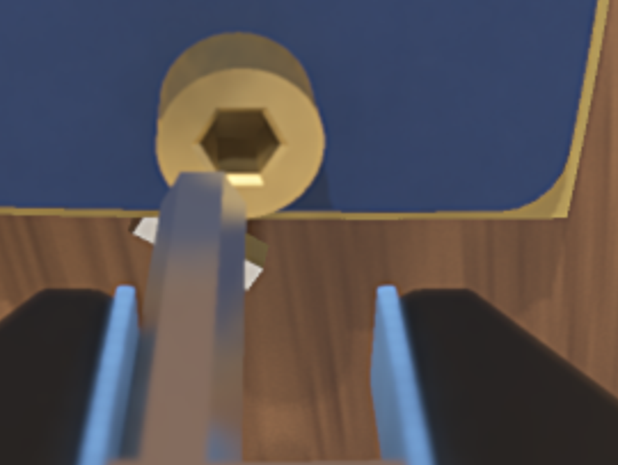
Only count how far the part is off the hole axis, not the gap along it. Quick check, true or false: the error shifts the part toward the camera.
False
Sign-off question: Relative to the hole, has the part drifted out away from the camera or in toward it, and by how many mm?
Out away from the camera, 1.0 mm
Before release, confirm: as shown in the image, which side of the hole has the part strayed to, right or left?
Left
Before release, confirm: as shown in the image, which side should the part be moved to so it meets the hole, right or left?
Right
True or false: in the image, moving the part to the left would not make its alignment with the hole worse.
False
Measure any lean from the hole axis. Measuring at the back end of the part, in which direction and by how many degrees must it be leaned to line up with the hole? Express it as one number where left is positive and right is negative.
-3°
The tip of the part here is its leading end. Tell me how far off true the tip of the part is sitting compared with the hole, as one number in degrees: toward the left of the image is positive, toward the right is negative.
-3°
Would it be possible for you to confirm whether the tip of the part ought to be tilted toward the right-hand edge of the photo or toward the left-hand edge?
It ought to be tilted toward the left-hand edge.
